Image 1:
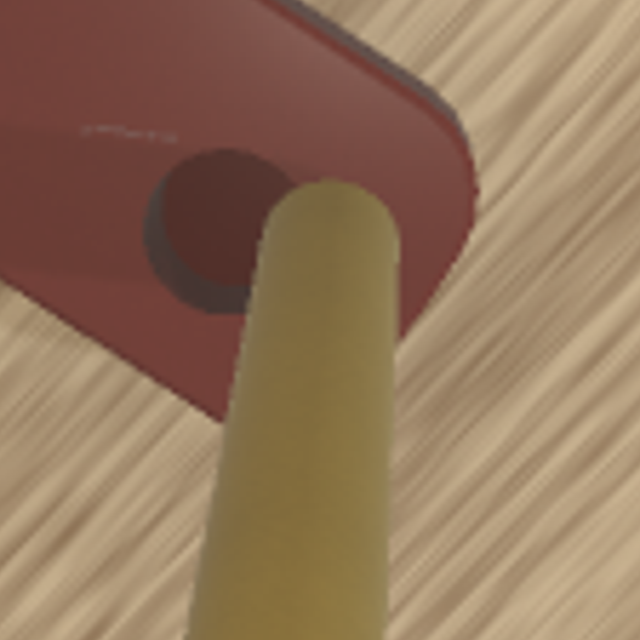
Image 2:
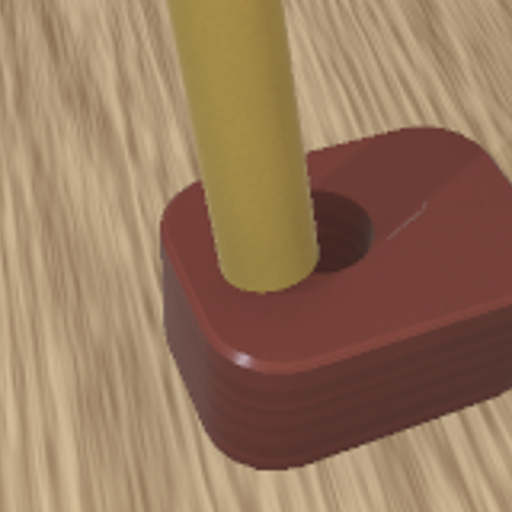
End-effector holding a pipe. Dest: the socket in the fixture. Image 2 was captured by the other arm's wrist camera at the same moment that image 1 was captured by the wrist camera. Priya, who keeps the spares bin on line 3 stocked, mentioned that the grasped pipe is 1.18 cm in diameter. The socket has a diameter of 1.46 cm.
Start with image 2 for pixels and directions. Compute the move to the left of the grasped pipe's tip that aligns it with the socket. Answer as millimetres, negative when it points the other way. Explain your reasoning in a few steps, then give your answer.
Tip at (269, 258), socket at (316, 230)
Gap along the axis ≈ 2.5 mm
Pushed straight in, it lands at (268, 272)
Its miss has a component of 45.2 px to the left
Scale that way ≈ 8.17 px/mm
Offset = 45.2 / 8.17 = 5.5 mm
=> -5.5

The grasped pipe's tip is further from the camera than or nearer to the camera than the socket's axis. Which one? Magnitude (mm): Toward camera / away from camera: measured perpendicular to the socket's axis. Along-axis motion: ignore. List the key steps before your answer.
Tip at (269, 258), socket at (316, 230)
Gap along the axis ≈ 2.5 mm
Pushed straight in, it lands at (268, 272)
Its miss has a component of 43.5 px nearer to the camera
Scale that way ≈ 5.95 px/mm
Offset = 43.5 / 5.95 = 7.3 mm
=> nearer, 7.3 mm

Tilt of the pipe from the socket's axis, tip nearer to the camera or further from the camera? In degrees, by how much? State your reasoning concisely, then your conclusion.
If it were straight, the pipe would be seen about 43° from end-on
It's seen about 49° from end-on
Its back end leans 49 - 43 = 6° further from the camera, so its tip points nearer to the camera
=> nearer, 6 deg

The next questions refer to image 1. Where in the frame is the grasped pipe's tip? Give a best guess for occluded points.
(330, 246)

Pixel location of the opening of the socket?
(226, 232)

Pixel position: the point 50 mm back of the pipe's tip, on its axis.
(302, 488)

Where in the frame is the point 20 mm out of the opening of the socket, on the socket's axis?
(206, 266)

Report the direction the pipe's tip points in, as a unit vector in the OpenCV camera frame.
[0.06, -0.36, 0.93]

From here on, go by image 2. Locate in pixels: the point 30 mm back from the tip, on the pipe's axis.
(232, 44)

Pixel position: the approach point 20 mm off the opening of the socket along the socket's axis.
(325, 109)

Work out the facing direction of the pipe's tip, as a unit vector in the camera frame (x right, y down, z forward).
[0.05, 0.81, 0.58]

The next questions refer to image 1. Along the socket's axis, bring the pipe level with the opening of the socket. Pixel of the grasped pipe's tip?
(331, 242)
